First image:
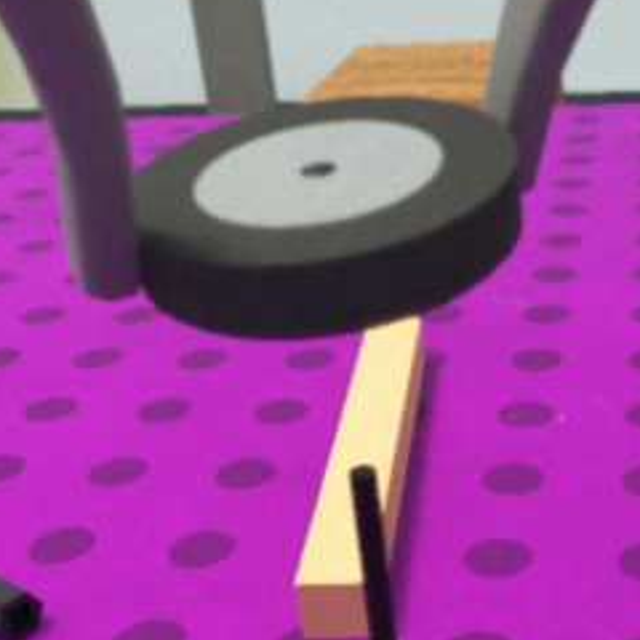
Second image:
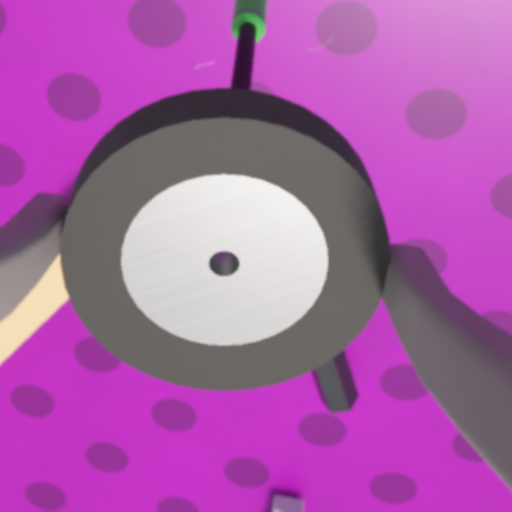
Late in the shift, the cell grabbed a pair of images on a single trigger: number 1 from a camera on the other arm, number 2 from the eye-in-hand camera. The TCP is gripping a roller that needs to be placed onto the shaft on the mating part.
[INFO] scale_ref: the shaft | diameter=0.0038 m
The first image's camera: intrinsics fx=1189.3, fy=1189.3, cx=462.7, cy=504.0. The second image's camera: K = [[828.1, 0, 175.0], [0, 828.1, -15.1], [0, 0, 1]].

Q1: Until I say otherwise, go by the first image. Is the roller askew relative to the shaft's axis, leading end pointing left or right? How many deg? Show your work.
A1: Leading end at (332, 244)
10 mm back along its center line: (316, 162)
If it were straight, that would be at (322, 158)
The difference has a component of 5.6 px left
At about 8.97 px/mm, that's 5.6 / 8.97 = 0.6 mm
Its tail end leans asin(0.6 / 10) = 3° that way, so its leading end points right
Answer: 3° right
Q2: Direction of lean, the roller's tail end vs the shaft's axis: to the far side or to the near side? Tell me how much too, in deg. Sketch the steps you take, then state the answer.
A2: If it were straight, the roller would be seen about 71° from end-on
It's seen about 65° from end-on
Its tail end leans 71 - 65 = 6° to the near side, so its leading end points to the far side
Answer: 6° to the near side
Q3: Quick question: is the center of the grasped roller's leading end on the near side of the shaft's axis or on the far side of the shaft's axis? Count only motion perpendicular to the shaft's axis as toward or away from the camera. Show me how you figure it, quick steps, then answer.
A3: The first image: leading end at (332, 244), shaft at (362, 471)
The second image: leading end at (222, 222), shaft at (238, 105)
Let g be the gap along the axis, d the offset away from the first image's camera, and s the offset to the right in the first image
s ≈ -0.3 mm
In the first image it looks 26.8 mm out along the axis: 0.87 g + 0.49 d = 26.8
In the second image it looks 17.1 mm out along the axis: 0.53 g + 0.78 d - 0.34 s = 17.1
Solving: g = 30.0 mm, d = 1.4 mm
Answer: far side
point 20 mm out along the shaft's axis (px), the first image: (345, 328)
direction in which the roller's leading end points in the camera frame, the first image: [0.11, 0.78, 0.62]
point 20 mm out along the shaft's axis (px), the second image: (230, 174)
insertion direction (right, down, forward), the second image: [0.13, -0.40, 0.91]
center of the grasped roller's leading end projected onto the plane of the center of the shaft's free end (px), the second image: (236, 111)
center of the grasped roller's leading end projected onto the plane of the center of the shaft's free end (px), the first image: (360, 467)
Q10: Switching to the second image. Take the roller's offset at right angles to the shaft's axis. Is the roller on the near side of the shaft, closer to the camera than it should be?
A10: No
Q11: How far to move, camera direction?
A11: 1.2 mm toward the camera.
